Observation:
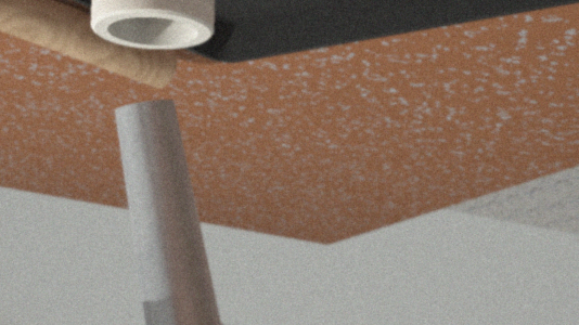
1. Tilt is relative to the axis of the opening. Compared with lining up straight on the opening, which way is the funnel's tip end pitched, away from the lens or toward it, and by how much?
Toward the lens, 5°
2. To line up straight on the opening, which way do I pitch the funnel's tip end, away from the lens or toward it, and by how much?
Away from the lens, 5°
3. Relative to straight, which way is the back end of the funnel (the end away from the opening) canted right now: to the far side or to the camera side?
Far side
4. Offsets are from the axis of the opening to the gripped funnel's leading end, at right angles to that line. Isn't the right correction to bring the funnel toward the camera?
Yes
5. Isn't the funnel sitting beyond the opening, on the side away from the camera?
Yes
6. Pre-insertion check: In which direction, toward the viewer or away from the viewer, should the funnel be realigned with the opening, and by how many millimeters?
Toward the viewer, 6 mm
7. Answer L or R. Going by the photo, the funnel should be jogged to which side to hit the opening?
R
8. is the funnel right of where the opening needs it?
no
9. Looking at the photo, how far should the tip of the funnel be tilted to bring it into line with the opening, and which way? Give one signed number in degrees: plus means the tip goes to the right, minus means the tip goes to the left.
12°
